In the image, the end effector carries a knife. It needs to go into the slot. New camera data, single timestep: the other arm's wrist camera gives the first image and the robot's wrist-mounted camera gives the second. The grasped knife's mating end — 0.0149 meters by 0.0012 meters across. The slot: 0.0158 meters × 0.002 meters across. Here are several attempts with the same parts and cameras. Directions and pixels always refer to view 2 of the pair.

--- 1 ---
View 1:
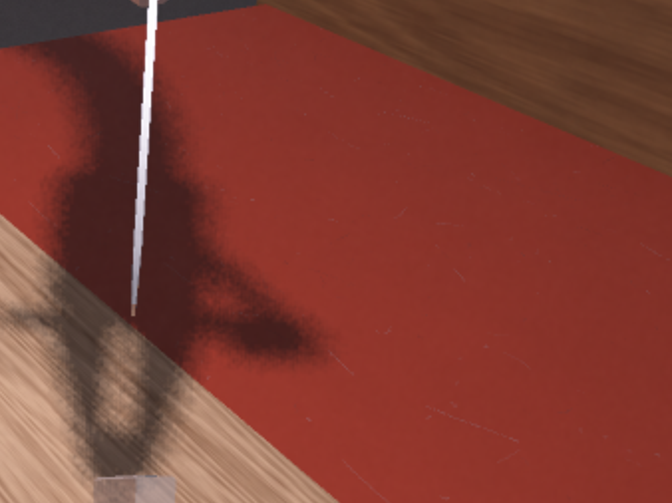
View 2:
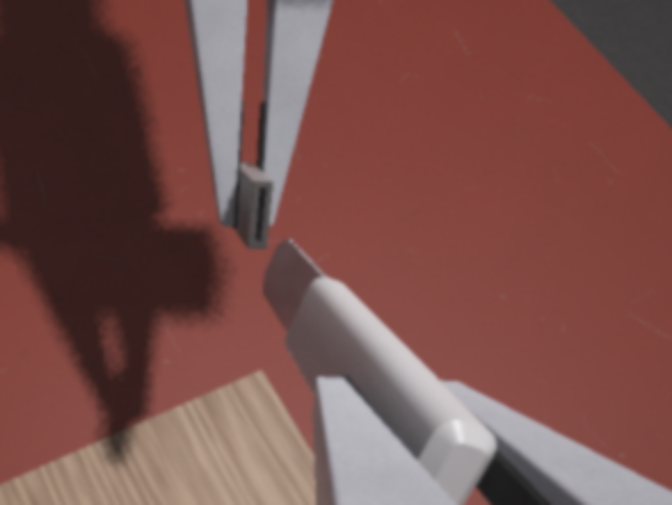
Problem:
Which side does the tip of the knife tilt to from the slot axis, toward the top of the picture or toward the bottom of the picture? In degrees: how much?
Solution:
0°
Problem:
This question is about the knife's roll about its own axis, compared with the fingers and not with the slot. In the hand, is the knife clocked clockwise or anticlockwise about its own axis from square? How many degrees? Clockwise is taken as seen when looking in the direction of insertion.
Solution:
clockwise, 19°
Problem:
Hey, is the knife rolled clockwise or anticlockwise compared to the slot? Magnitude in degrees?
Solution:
clockwise, 19°
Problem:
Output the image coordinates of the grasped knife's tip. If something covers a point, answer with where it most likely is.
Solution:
(271, 259)
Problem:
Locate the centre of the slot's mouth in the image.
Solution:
(260, 215)

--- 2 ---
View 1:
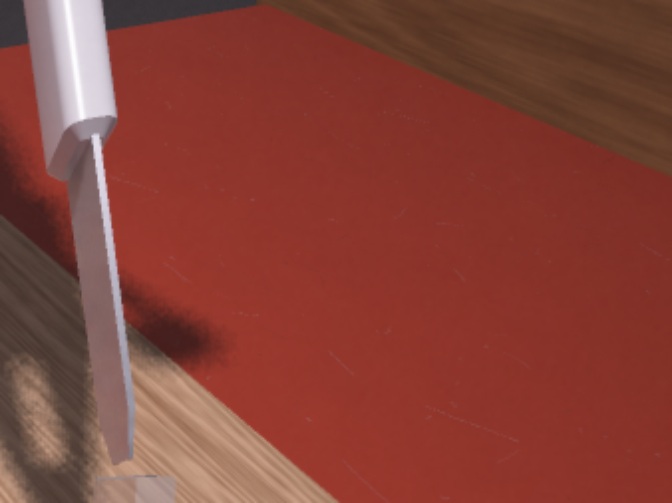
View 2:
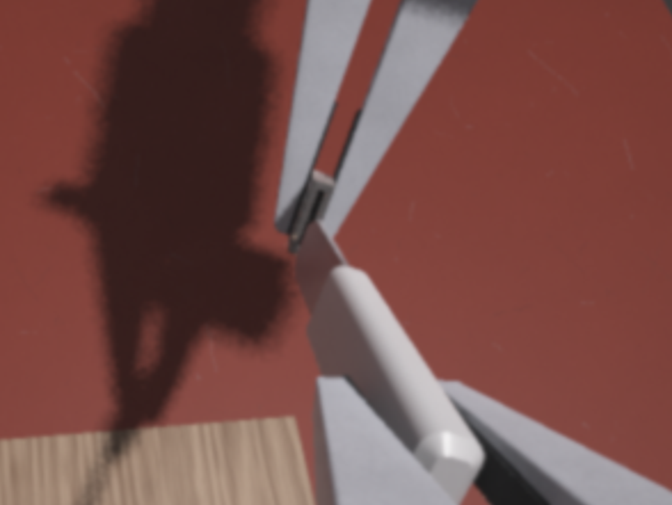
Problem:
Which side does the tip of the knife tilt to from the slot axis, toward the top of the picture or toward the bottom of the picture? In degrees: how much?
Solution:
up, 7°
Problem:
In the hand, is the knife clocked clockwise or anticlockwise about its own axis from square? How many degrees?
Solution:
clockwise, 15°
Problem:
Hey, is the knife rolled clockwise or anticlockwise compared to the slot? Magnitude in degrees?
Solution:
clockwise, 1°
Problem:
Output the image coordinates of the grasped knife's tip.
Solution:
(303, 240)
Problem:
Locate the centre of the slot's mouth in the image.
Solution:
(311, 219)

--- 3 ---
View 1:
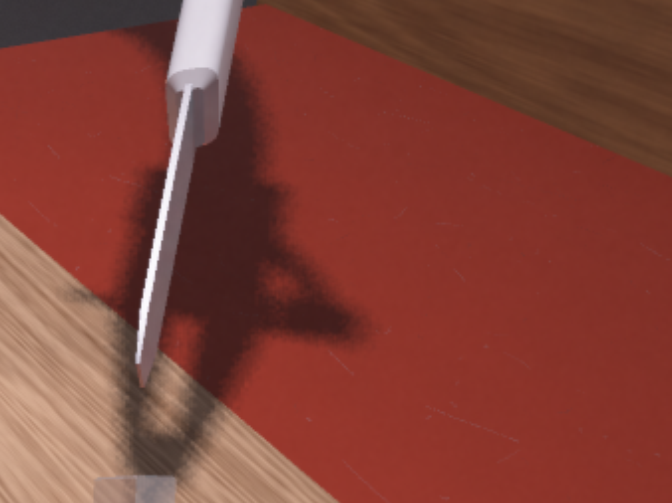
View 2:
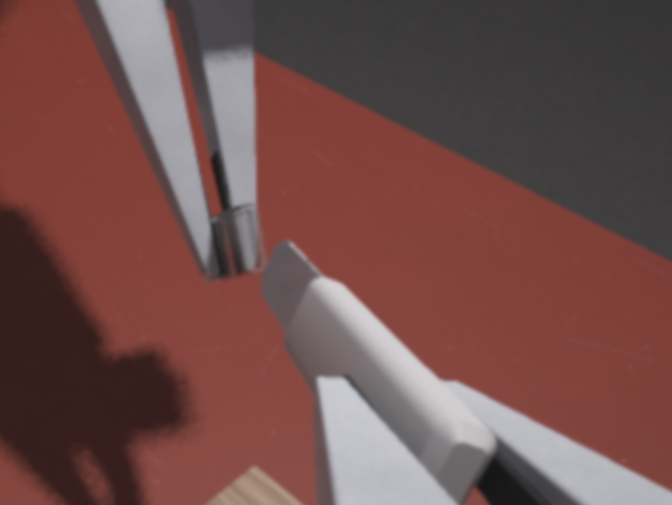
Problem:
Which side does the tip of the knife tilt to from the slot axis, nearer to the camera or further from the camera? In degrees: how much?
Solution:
further, 15°
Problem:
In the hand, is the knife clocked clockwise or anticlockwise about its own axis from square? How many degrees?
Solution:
clockwise, 18°
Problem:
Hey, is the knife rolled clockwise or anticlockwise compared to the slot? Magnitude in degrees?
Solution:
clockwise, 28°
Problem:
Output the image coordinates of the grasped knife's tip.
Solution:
(269, 260)
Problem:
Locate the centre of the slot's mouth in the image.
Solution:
(253, 238)

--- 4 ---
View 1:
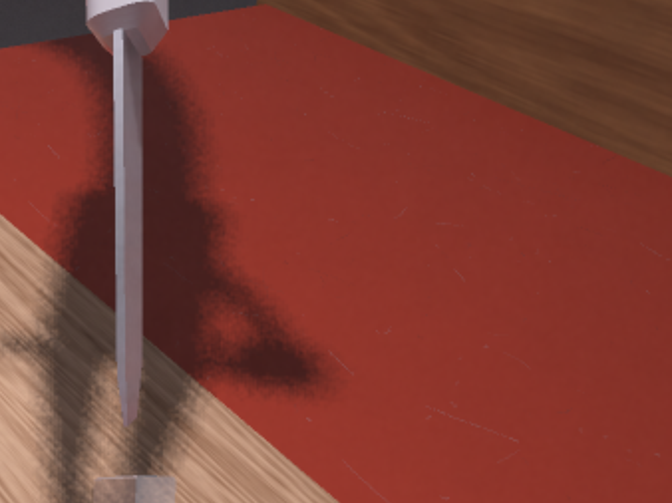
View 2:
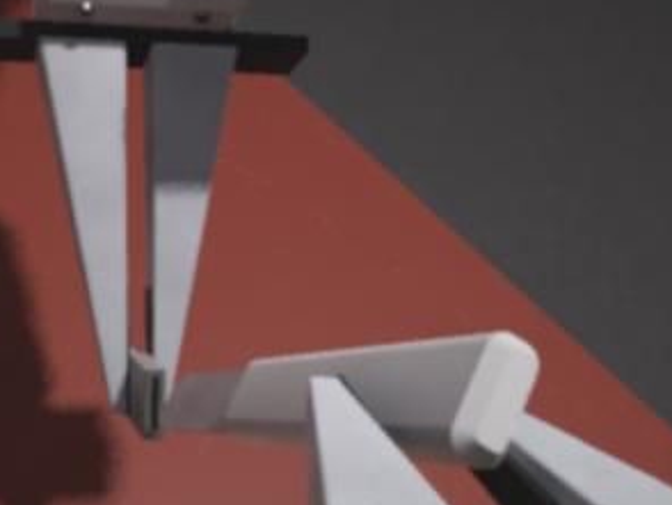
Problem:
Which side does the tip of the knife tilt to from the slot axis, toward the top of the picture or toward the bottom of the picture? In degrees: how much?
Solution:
down, 11°
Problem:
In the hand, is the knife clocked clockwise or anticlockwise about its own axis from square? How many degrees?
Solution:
clockwise, 26°
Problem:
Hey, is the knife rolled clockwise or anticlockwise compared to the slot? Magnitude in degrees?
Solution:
clockwise, 29°
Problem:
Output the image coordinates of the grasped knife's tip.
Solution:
(167, 402)
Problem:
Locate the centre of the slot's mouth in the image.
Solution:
(154, 404)

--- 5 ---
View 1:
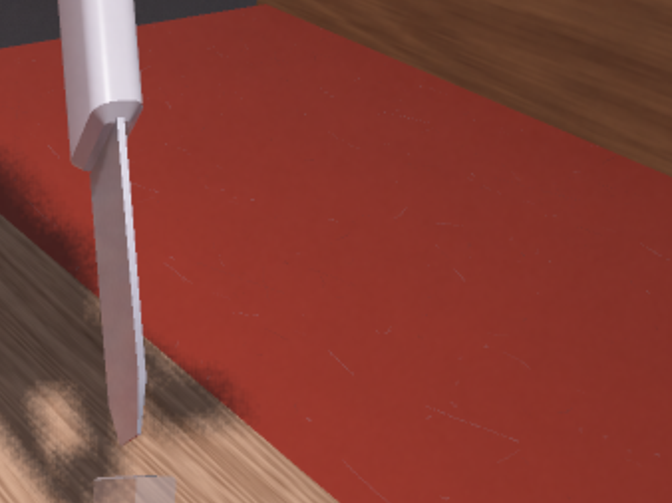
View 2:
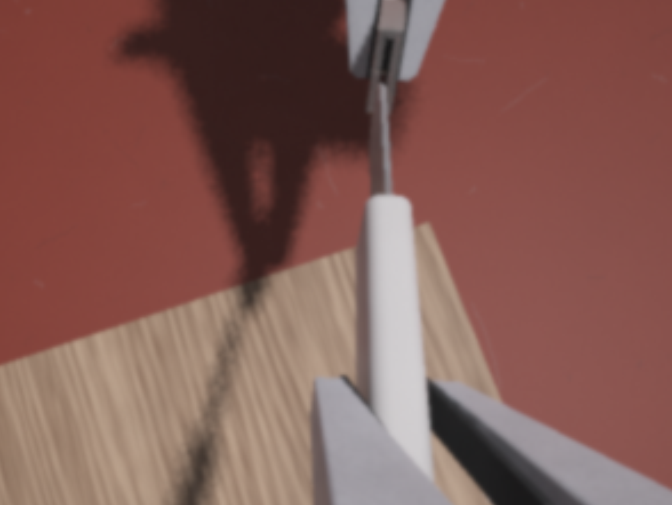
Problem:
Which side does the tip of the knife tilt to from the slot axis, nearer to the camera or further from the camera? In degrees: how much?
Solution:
nearer, 10°
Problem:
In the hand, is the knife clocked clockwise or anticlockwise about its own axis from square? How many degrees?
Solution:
anticlockwise, 5°
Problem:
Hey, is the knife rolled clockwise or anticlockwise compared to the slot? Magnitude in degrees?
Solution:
clockwise, 1°
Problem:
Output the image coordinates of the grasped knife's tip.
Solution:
(376, 100)
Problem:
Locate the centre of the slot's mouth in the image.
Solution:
(384, 73)

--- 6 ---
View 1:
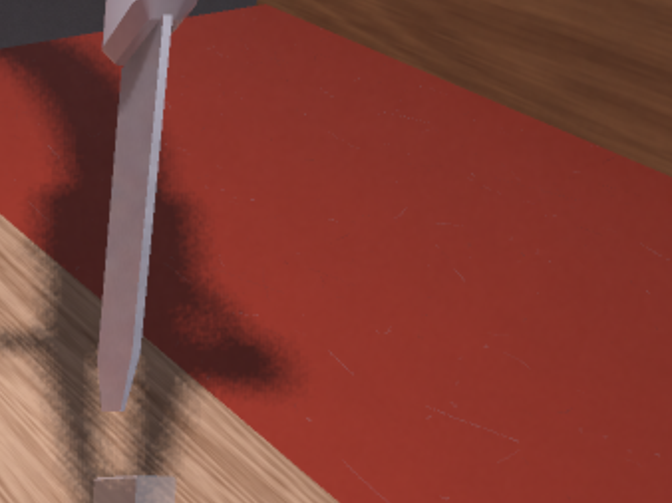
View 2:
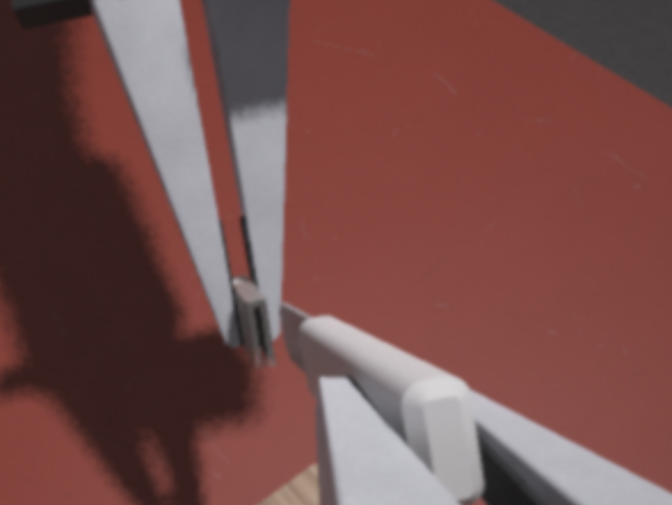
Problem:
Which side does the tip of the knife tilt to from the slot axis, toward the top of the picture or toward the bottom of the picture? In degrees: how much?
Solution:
down, 6°
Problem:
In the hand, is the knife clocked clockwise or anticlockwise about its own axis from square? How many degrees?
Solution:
anticlockwise, 14°
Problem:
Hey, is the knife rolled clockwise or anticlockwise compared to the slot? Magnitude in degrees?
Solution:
anticlockwise, 1°
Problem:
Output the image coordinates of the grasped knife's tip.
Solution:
(282, 327)
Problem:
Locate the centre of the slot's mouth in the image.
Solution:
(261, 334)
